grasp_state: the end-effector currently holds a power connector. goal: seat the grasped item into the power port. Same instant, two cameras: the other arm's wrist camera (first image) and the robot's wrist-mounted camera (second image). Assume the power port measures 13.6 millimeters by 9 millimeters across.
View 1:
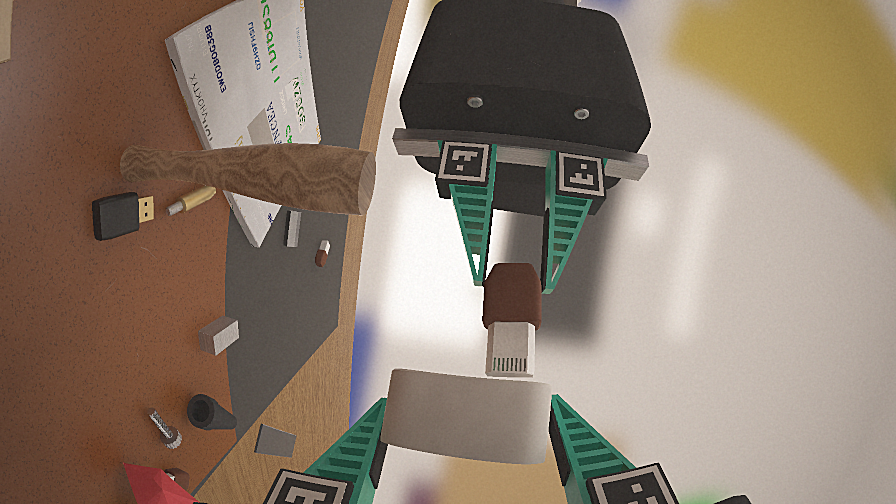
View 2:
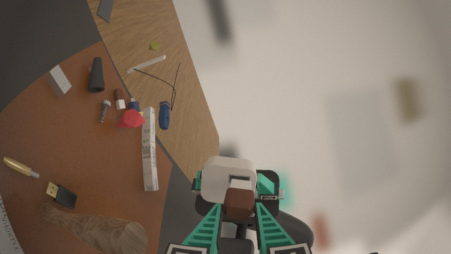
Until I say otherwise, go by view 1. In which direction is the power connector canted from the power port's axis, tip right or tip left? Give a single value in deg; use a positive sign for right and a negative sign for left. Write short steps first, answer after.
Tip at [509, 375]
30 mm back along its center line: [513, 275]
If it were straight, that would be at [517, 274]
The difference has a component of 4.0 px left
At about 3.29 px/mm, that's 4.0 / 3.29 = 1.2 mm
Its rear end leans asin(1.2 / 30) = 2° that way, so its tip points right
Answer: +2

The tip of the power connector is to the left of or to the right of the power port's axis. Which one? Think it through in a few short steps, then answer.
Tip at [509, 375], power port at [502, 386]
Gap along the axis ≈ 3.2 mm
Pushed straight in, it lands at [508, 386]
Its miss has a component of 6.1 px right
Scale that way ≈ 3.67 px/mm
Offset = 6.1 / 3.67 = 1.7 mm
Answer: right

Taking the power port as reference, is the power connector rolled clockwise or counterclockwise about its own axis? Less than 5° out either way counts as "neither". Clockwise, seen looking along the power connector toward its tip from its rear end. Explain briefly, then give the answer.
Across its tip, its midline runs from [485, 374] to [533, 375]
Matched to the power port, that would run from [485, 374] to [533, 375]
So it's rolled about 0°
Answer: neither
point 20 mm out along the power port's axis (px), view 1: [508, 317]
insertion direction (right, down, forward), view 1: [-0.14, 0.88, -0.45]
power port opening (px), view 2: [238, 181]
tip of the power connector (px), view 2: [240, 185]
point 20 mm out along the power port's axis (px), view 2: [237, 197]
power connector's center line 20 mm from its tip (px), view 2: [239, 201]
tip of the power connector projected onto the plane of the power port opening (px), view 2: [240, 183]

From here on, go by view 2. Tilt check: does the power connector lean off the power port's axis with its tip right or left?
right

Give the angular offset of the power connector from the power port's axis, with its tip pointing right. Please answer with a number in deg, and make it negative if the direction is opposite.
+2
